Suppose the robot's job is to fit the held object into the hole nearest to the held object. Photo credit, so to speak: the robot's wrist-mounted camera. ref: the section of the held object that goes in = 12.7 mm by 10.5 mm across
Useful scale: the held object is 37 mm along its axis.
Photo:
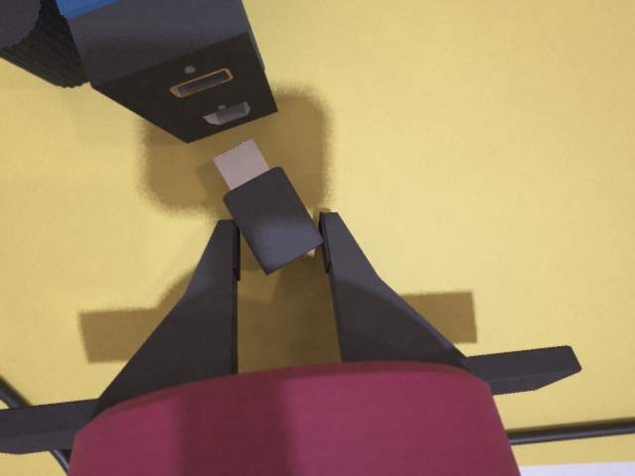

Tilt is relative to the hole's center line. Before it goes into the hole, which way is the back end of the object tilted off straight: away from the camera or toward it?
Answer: The back end is tilted 6° toward the camera.
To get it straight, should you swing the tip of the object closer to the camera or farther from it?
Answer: closer
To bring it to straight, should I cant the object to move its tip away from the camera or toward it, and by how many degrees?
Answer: Tip toward the camera, 6°
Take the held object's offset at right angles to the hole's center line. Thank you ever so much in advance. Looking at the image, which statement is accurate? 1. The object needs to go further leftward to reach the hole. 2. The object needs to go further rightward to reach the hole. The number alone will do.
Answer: 2
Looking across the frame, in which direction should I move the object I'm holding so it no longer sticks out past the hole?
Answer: To the right.
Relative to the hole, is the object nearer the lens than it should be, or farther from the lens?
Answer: Farther
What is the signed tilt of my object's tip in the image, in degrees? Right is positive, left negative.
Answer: -11°
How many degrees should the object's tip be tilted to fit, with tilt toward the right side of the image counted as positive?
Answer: 11°
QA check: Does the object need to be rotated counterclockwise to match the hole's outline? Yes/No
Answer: Yes
